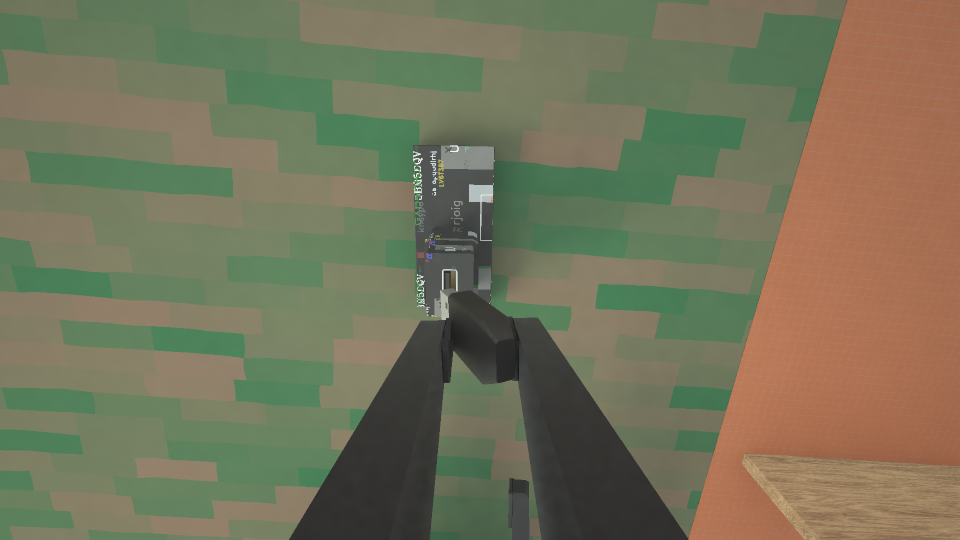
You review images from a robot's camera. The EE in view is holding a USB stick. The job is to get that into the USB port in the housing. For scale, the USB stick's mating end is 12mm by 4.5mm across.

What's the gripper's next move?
Tilt the USB stick's tail end 23° to the left and 6° away from the viewer, pivoting on its tip. Roll it 2° clockwise, as seen from its tail end. Move the USB stick 2.1 mm away from the viewer. Then slide it straight in.
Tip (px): [447, 306]
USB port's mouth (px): [449, 285]
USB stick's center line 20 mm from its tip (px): [472, 329]
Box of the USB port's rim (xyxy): [443, 270, 456, 301]
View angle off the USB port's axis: 19°
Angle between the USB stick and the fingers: 23°
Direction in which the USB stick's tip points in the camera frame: [-0.41, -0.24, 0.88]
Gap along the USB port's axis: 25.9 mm
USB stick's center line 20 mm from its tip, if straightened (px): [443, 333]
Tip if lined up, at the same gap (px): [445, 312]
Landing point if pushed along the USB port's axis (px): [451, 281]
